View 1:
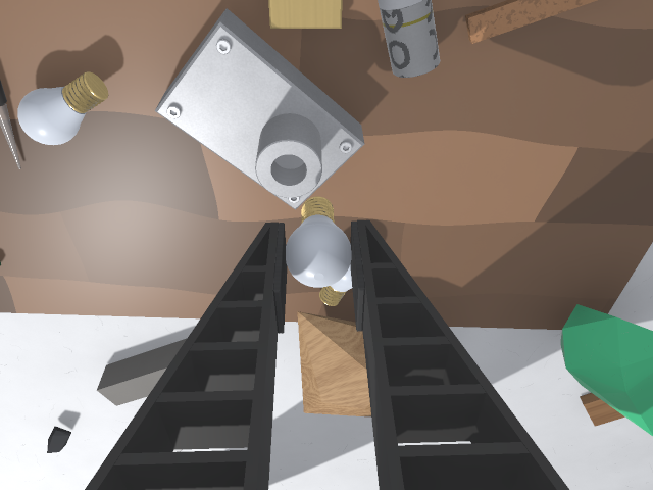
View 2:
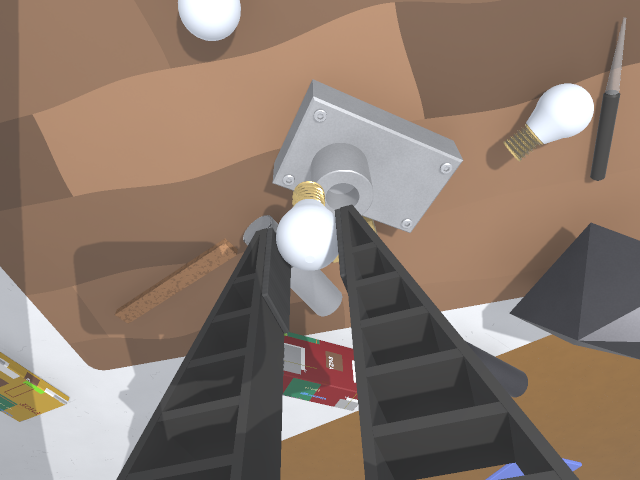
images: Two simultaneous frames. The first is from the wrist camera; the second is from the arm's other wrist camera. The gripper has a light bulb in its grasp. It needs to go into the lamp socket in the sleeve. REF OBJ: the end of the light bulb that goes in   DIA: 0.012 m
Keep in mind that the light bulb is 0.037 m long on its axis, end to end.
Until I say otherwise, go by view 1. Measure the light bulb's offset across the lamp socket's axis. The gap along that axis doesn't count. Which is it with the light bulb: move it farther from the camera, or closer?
Move it closer to the camera, 11.0 mm.
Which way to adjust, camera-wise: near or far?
Near.
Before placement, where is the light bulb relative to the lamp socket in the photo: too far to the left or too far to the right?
It's too far to the right.
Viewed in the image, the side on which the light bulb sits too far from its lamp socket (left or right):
Right
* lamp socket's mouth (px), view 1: (288, 170)
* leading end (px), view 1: (317, 208)
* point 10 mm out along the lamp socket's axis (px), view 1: (288, 185)
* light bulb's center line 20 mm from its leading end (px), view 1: (318, 243)
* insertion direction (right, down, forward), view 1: [-0.03, -0.63, 0.77]
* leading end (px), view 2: (308, 193)
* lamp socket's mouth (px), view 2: (342, 197)
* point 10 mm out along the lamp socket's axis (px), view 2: (344, 212)
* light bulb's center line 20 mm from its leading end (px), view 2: (309, 226)
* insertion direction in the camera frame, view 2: [-0.03, -0.63, 0.77]
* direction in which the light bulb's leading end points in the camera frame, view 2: [-0.03, -0.63, 0.77]
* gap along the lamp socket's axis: 8.6 mm
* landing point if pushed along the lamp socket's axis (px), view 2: (308, 181)
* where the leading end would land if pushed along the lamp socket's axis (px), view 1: (317, 195)
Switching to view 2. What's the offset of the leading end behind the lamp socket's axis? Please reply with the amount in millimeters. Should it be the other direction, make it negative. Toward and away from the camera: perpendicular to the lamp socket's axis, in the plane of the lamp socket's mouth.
-8.6
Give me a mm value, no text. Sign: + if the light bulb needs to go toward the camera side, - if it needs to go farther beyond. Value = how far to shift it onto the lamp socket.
-8.6
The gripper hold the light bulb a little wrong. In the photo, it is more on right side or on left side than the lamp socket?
Left side
